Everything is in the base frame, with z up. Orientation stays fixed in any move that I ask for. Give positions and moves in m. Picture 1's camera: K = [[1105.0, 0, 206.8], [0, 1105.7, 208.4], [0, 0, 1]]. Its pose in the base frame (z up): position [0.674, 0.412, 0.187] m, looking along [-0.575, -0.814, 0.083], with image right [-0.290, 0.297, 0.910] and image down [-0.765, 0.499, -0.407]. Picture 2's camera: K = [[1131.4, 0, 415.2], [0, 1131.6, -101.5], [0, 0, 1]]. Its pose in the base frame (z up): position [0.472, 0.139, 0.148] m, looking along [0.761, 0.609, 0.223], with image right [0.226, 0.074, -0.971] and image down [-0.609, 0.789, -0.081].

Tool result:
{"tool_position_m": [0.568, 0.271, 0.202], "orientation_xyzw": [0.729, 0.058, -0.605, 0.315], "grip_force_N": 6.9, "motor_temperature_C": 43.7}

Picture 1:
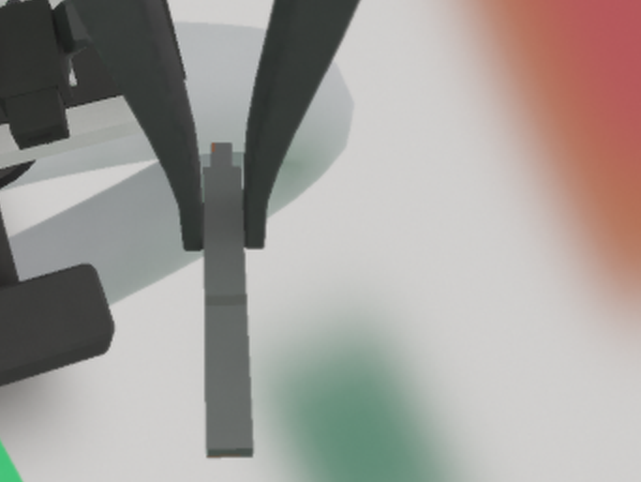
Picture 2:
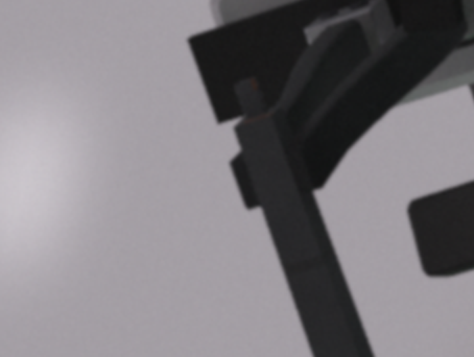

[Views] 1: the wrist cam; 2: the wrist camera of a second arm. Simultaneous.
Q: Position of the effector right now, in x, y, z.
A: [0.568, 0.271, 0.202]
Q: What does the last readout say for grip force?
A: 6.9 N
